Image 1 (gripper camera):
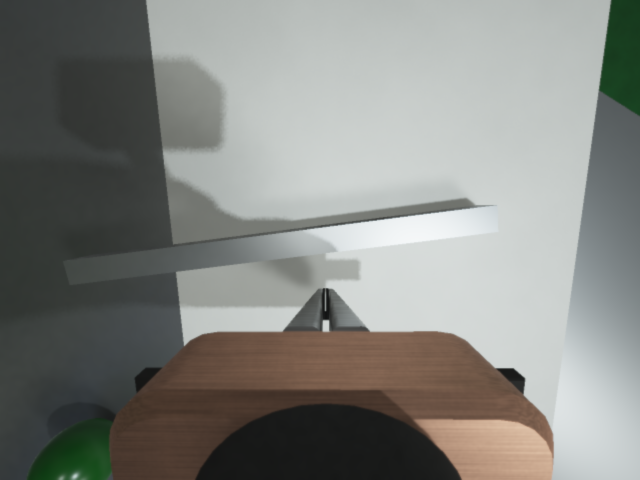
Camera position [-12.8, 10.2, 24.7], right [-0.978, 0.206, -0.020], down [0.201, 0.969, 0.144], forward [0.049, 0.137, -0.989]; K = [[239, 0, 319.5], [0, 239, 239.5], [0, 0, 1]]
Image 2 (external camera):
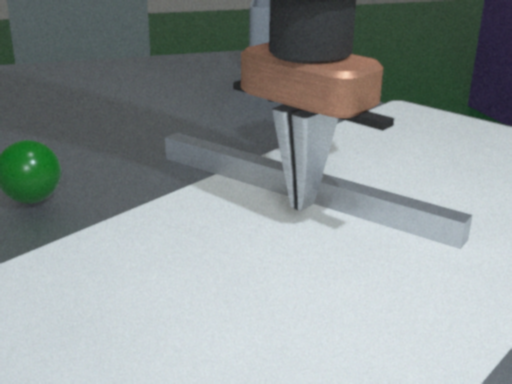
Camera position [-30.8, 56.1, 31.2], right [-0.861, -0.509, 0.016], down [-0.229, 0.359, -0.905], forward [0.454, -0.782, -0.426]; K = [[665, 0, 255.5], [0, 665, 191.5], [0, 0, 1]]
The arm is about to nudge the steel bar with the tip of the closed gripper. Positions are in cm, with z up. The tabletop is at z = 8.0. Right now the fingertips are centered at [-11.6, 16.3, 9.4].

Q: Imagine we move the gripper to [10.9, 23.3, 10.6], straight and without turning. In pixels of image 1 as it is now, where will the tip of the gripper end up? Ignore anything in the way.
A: [34, 458]

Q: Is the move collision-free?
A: No.

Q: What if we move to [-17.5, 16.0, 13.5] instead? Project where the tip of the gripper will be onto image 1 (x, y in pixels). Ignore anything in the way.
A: [441, 302]
